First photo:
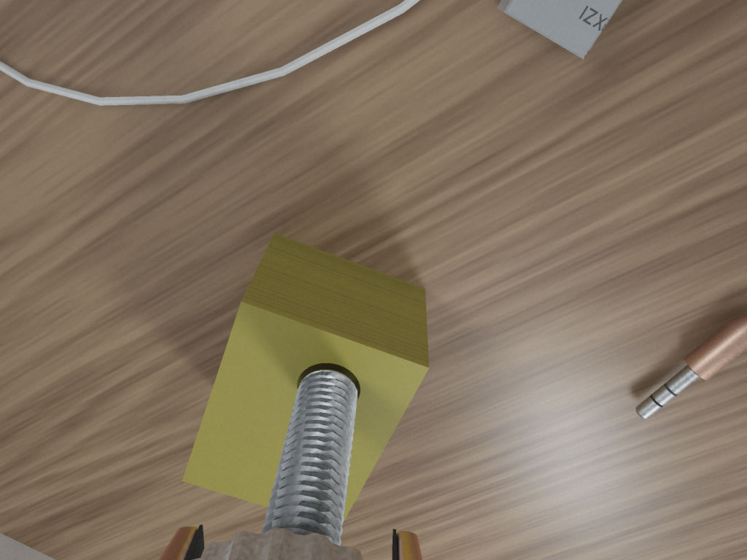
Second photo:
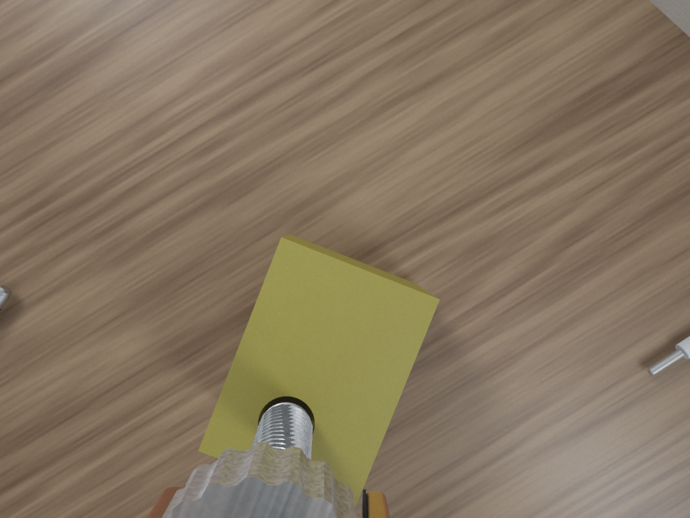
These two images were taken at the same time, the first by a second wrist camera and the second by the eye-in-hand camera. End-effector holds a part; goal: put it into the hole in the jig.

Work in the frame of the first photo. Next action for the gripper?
It's lined up and straight, so guide it straight in.
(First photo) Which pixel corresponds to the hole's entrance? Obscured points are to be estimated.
(328, 388)
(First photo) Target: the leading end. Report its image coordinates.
(327, 391)
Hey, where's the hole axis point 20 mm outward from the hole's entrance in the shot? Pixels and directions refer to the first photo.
(320, 431)
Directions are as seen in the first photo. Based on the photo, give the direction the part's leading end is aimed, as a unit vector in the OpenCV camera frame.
[0.05, -0.48, 0.87]
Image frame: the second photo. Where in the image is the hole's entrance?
(286, 424)
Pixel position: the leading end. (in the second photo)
(286, 427)
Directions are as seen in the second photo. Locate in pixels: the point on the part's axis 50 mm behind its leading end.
(273, 495)
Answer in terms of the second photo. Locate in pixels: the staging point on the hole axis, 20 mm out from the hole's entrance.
(282, 446)
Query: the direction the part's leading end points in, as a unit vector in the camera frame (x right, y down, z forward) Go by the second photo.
[-0.04, -0.07, 1.00]
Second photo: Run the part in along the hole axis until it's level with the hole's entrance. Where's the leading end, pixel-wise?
(286, 425)
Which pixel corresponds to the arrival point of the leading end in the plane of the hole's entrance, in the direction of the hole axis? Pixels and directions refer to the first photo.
(328, 387)
